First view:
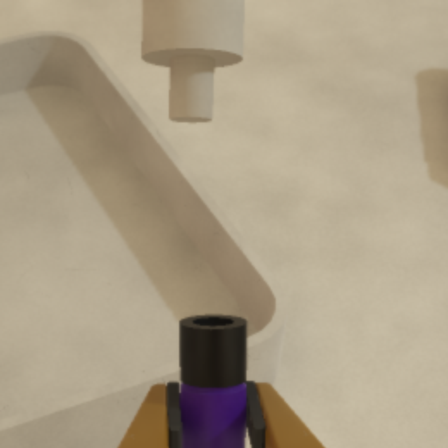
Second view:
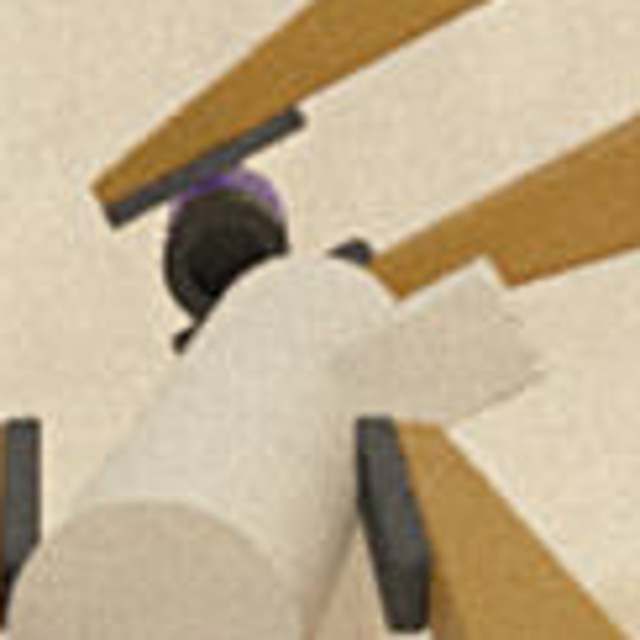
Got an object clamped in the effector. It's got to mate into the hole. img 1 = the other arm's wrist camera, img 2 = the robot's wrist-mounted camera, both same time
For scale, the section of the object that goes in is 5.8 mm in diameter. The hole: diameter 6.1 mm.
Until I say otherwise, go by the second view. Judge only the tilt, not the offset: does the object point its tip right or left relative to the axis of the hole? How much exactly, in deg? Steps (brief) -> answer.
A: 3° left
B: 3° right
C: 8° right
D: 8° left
Tip at (322, 333)
50 mm back along its center line: (212, 536)
If it were straight, that would be at (354, 505)
The difference has a component of 141.6 px left
At about 20.18 px/mm, that's 141.6 / 20.18 = 7.0 mm
Its tail end leans asin(7.0 / 50) = 8° that way, so its tip points right
Final answer: C
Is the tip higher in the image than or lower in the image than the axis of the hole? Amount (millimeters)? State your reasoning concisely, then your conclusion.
Tip at (322, 333), hole at (226, 264)
Gap along the axis ≈ 28.4 mm
Pushed straight in, it lands at (310, 270)
Its miss has a component of 5.1 px toward the bottom of the picture
Scale that way ≈ 13.2 px/mm
Offset = 5.1 / 13.2 = 0.4 mm
Final answer: lower, 0.4 mm
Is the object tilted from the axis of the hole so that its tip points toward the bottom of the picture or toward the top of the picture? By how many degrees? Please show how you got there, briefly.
Tip at (322, 333)
50 mm back along its center line: (212, 536)
If it were straight, that would be at (354, 505)
The difference has a component of 35.0 px toward the bottom of the picture
At about 19.75 px/mm, that's 35.0 / 19.75 = 1.8 mm
Its tail end leans asin(1.8 / 50) = 2° that way, so its tip points toward the top of the picture
Final answer: up, 2°
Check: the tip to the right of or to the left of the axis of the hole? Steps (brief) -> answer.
Tip at (322, 333), hole at (226, 264)
Gap along the axis ≈ 28.4 mm
Pushed straight in, it lands at (310, 270)
Its miss has a component of 83.9 px right
Scale that way ≈ 13.22 px/mm
Offset = 83.9 / 13.22 = 6.3 mm
Final answer: right
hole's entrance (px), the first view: (213, 321)
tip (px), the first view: (190, 119)
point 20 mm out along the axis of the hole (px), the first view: (213, 181)
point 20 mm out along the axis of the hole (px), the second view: (226, 306)
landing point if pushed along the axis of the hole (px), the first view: (191, 330)
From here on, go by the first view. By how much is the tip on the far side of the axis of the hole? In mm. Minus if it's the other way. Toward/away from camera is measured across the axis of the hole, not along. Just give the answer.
-5.6
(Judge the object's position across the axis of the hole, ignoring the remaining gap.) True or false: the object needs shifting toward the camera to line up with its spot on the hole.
False
